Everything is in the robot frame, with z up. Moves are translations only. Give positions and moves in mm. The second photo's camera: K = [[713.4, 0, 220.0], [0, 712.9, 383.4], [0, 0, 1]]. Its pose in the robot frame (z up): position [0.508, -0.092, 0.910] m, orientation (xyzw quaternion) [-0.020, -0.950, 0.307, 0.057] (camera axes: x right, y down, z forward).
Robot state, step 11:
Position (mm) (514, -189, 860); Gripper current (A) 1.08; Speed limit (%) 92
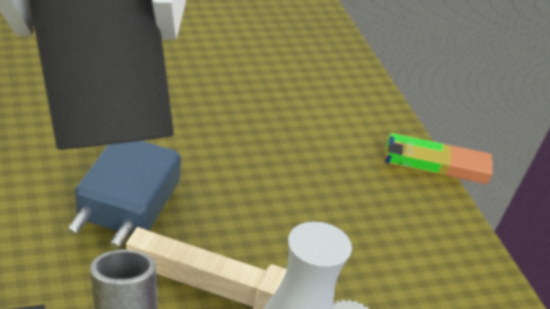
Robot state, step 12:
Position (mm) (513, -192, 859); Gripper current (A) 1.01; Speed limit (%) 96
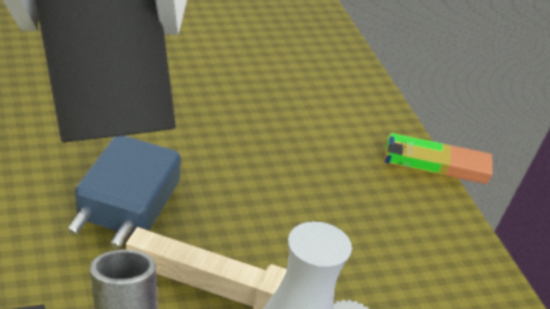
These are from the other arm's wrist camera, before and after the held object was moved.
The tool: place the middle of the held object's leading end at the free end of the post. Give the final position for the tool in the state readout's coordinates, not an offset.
(513, -185, 839)
